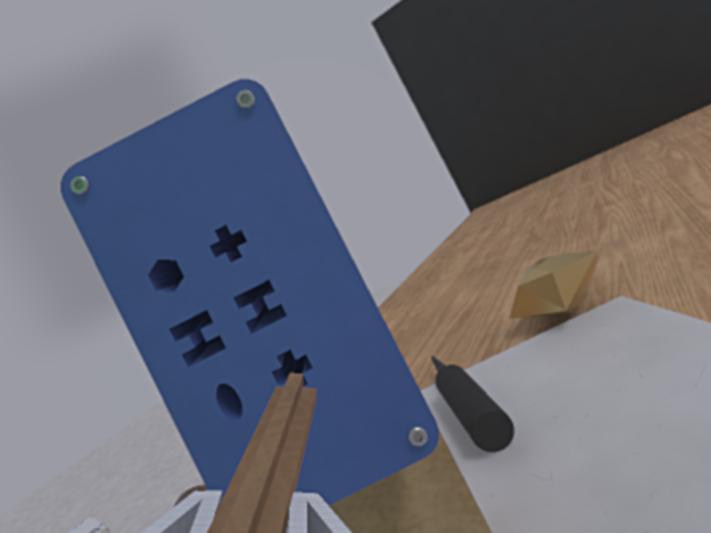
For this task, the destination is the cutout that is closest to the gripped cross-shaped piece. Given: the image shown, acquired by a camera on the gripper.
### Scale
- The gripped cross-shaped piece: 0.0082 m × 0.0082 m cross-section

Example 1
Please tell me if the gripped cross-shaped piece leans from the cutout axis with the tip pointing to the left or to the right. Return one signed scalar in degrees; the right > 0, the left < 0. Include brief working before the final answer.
Tip at (296, 393)
30 mm back along its center line: (270, 468)
If it were straight, that would be at (286, 460)
The difference has a component of 14.5 px to the left
At about 6.92 px/mm, that's 14.5 / 6.92 = 2.1 mm
Its back end leans asin(2.1 / 30) = 4° that way, so its tip points to the right
Answer: 4
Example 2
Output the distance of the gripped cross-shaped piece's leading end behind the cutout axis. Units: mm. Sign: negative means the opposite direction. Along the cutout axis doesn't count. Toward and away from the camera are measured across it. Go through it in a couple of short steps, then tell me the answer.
Tip at (296, 393), cutout at (292, 370)
Gap along the axis ≈ 18.0 mm
Pushed straight in, it lands at (299, 369)
Its miss has a component of 2.1 px toward the viewer
Scale that way ≈ 4.21 px/mm
Offset = 2.1 / 4.21 = 0.5 mm
Answer: -0.5
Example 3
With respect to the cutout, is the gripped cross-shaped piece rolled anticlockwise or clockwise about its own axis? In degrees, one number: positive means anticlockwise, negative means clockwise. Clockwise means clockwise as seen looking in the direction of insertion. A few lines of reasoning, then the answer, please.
Across its tip, its midline runs from (276, 392) to (316, 394)
Matched to the cutout, that would run from (278, 402) to (314, 385)
So it's rolled about 28° clockwise
Answer: -28
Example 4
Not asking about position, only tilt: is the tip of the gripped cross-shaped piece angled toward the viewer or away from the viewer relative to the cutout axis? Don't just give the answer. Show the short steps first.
If it were straight, the gripped cross-shaped piece would be seen about 18° from end-on
It's seen about 21° from end-on
Its back end leans 21 - 18 = 3° away from the viewer, so its tip points toward the viewer
Answer: Toward
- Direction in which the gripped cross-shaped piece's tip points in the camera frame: [0.11, -0.02, 0.99]
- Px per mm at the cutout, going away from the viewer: 4.2
